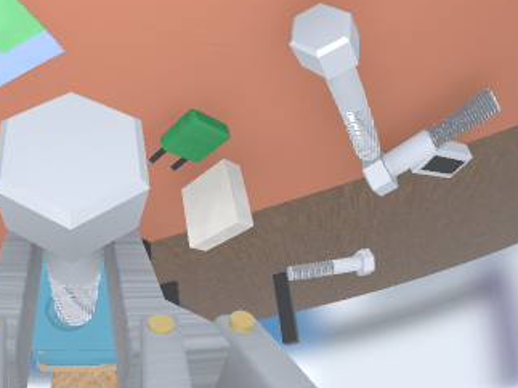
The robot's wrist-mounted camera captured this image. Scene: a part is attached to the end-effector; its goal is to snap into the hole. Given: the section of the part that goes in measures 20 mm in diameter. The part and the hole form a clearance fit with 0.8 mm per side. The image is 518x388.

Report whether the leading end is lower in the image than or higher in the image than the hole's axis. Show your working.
Leading end at (75, 307), hole at (68, 308)
Gap along the axis ≈ 16.3 mm
Pushed straight in, it lands at (75, 314)
Its miss has a component of 6.4 px down in the image
Scale that way ≈ 1.78 px/mm
Offset = 6.4 / 1.78 = 3.6 mm
So: Lower
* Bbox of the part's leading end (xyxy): [57, 290, 93, 324]
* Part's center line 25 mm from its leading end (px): (74, 293)
